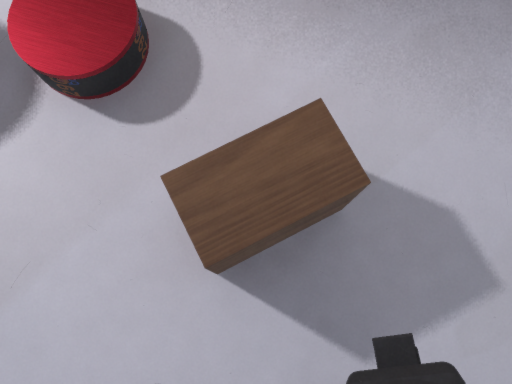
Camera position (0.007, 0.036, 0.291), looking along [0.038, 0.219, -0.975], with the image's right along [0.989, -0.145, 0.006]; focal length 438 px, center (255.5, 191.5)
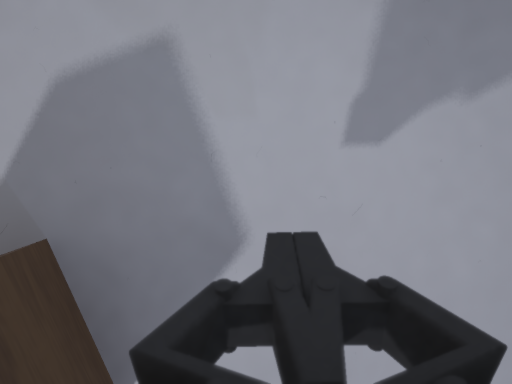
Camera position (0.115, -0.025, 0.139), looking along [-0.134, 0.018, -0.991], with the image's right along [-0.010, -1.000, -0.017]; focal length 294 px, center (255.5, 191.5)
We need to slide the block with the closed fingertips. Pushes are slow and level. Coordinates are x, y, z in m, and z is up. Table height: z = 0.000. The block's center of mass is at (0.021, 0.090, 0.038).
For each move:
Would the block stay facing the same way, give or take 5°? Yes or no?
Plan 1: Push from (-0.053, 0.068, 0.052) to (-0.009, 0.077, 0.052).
Yes
